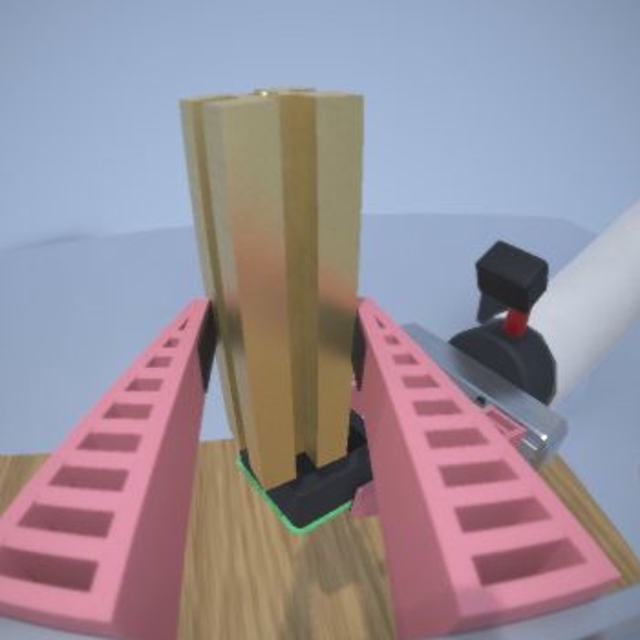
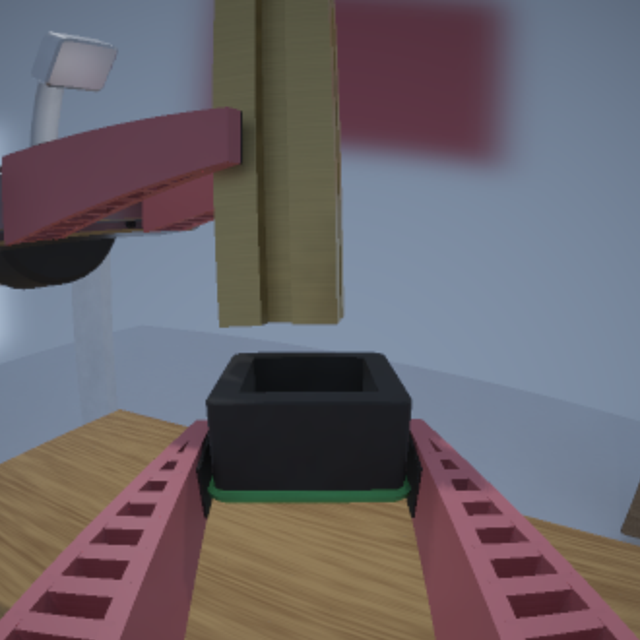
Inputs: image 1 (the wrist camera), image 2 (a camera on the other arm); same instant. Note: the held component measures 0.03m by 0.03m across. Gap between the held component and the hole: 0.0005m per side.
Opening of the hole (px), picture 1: (313, 433)
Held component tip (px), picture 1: (285, 442)
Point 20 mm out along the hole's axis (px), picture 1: (317, 393)
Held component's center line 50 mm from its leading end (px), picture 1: (277, 321)
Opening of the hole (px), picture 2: (308, 372)
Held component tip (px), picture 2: (287, 320)
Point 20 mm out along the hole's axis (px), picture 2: (308, 292)
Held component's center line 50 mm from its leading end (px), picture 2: (282, 147)
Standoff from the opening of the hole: 10.2 mm
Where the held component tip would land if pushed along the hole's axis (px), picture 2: (287, 355)
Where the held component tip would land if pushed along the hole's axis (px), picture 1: (285, 461)
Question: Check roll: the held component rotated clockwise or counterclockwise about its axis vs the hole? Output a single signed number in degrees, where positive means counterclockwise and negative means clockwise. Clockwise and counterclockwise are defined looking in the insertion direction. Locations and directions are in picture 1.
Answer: -7
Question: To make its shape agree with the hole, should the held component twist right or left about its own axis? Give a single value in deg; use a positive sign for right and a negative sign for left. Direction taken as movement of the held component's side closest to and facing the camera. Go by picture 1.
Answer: +7
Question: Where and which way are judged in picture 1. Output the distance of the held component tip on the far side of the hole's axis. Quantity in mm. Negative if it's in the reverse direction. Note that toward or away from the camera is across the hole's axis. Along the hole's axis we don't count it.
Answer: -15.4
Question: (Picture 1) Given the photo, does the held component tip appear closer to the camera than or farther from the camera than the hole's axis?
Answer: Closer
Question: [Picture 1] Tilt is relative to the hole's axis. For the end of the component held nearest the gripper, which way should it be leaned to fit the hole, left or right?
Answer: right
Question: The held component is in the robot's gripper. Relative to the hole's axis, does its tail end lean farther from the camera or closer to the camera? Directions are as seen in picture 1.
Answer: Closer
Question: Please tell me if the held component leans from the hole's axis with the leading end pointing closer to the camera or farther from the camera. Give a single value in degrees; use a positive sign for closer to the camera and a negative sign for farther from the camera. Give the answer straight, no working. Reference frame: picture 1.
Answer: -4
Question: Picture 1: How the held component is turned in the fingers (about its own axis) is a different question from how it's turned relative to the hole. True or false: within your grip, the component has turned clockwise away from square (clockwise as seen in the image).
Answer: False
